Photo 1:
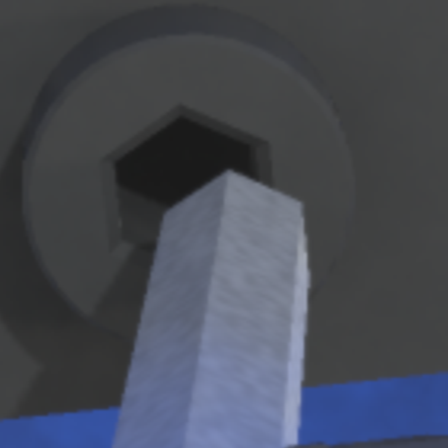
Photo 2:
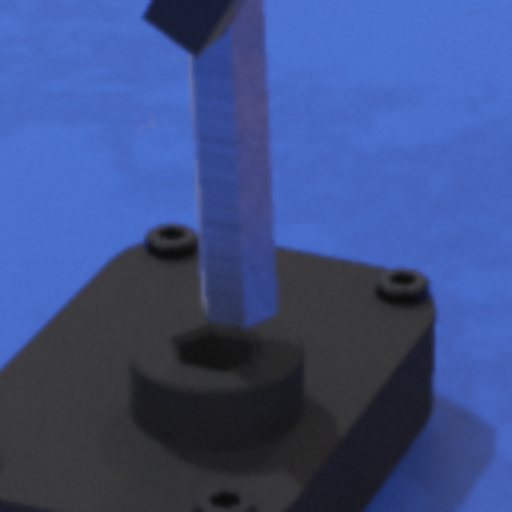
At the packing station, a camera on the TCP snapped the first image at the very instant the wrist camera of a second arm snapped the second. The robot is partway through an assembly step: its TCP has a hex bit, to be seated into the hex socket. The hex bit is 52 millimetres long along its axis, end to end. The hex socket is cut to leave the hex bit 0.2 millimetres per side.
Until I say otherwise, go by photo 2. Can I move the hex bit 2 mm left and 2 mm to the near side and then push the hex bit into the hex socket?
Not yet. Swing the hex bit's back end 2 degrees right and 5 degrees to the far side, pivoting on its tip. Then make that move, and push it straight in.
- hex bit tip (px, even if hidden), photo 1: [237, 242]
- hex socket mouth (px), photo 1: [189, 198]
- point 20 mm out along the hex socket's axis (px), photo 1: [206, 313]
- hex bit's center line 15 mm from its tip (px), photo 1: [223, 335]
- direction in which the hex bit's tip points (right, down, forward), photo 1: [0.07, -0.32, 0.95]
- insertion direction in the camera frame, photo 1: [-0.03, -0.31, 0.95]
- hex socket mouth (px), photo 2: [217, 347]
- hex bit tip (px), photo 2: [239, 309]
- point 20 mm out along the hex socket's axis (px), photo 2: [216, 183]
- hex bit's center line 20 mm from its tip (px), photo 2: [231, 153]
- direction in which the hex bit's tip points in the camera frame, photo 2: [-0.07, 0.82, 0.57]
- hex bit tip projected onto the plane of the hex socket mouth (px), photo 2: [240, 340]
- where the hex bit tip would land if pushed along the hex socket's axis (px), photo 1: [233, 221]

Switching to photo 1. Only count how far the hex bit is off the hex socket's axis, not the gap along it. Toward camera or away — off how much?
2 mm away from the camera.

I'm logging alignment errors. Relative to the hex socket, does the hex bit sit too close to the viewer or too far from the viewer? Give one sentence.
It sits too far from the viewer.
